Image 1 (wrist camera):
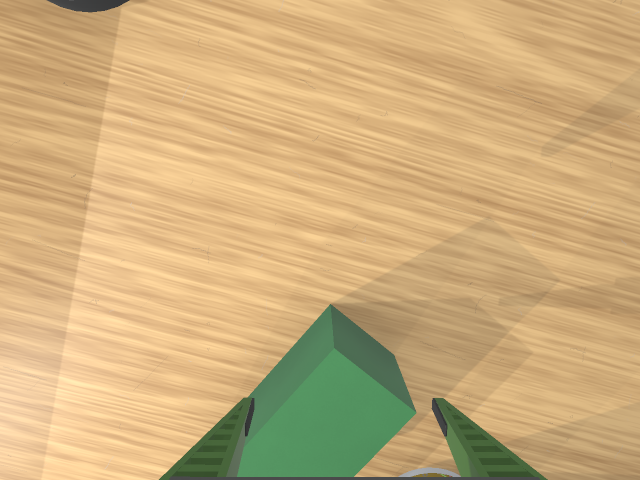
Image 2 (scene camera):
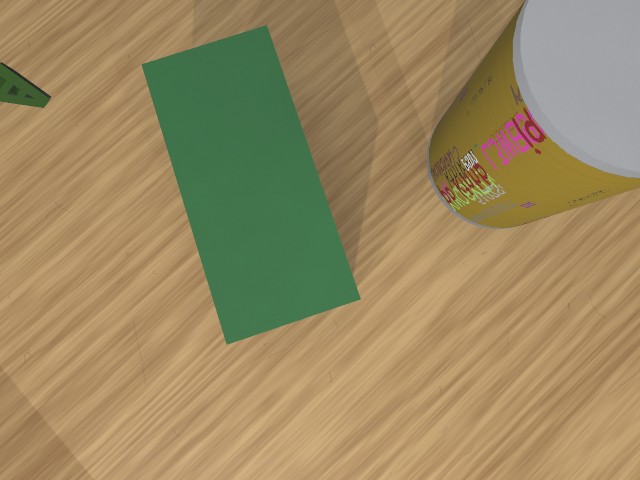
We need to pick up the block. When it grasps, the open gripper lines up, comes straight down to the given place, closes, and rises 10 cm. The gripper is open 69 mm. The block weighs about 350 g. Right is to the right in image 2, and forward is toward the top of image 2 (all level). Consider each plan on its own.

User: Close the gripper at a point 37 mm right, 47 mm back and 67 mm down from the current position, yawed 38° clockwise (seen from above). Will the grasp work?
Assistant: Yes

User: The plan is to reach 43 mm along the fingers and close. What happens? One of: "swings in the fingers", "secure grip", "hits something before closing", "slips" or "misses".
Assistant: slips

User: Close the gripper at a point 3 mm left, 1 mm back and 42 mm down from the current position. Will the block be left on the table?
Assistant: Yes

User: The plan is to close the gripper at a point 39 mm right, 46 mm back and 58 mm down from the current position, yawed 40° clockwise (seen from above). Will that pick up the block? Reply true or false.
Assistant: true

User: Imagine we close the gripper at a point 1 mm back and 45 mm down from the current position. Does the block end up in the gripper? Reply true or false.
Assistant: false

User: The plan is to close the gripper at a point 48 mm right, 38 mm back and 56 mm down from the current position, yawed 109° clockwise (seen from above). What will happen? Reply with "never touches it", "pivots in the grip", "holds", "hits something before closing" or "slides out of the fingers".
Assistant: hits something before closing

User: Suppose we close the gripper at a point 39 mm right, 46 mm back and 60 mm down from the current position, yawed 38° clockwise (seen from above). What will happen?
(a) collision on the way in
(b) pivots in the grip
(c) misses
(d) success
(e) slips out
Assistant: d

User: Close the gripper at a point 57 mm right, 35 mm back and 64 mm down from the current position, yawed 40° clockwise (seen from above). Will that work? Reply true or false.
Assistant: false

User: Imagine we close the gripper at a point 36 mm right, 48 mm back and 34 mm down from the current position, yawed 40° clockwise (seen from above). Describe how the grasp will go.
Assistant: The fingers miss it, and close on air.

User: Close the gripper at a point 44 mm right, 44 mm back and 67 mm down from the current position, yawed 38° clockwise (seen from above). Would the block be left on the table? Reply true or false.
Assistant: false

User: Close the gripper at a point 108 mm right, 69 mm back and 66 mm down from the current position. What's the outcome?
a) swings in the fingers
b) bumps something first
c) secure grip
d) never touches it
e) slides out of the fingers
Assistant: b
